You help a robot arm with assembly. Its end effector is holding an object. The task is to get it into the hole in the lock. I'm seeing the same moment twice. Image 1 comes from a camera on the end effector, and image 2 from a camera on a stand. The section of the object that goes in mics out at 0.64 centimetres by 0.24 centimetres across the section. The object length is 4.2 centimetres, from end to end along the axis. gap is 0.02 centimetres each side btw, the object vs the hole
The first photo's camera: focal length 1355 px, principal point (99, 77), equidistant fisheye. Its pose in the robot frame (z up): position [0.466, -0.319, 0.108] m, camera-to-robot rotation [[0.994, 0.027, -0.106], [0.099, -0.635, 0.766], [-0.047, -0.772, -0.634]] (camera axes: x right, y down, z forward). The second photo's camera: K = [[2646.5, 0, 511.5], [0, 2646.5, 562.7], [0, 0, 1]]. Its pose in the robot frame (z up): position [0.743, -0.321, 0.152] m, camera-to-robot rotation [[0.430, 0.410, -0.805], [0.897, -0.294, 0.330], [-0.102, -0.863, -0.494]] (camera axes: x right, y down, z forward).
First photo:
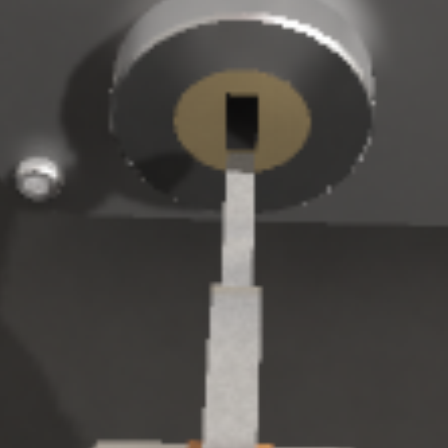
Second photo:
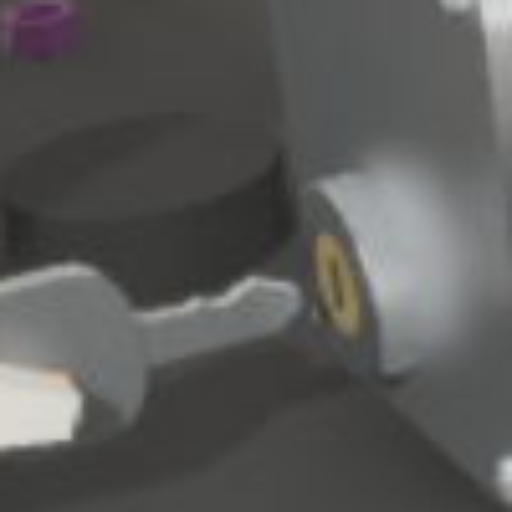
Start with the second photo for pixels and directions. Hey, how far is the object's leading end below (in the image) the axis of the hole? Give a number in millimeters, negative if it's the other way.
-0.1

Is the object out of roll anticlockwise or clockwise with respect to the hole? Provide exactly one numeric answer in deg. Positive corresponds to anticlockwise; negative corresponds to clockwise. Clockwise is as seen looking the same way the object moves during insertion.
0
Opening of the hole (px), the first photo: (242, 122)
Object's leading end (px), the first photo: (241, 160)
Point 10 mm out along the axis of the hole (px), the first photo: (239, 199)
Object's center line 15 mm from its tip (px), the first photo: (236, 287)
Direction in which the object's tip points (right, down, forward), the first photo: [0.10, -0.63, 0.77]
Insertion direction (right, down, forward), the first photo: [0.10, -0.64, 0.77]
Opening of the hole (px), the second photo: (337, 284)
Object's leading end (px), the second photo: (296, 294)
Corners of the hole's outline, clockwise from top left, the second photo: (328, 253), (337, 261), (345, 314), (336, 306)
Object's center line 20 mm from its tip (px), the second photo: (137, 339)
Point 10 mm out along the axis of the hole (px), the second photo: (259, 306)
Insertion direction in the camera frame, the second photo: [0.90, -0.29, 0.33]
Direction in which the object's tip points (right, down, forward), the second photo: [0.90, -0.29, 0.33]
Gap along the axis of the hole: 5.2 mm
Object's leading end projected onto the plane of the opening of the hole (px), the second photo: (336, 283)
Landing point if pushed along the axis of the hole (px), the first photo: (242, 121)
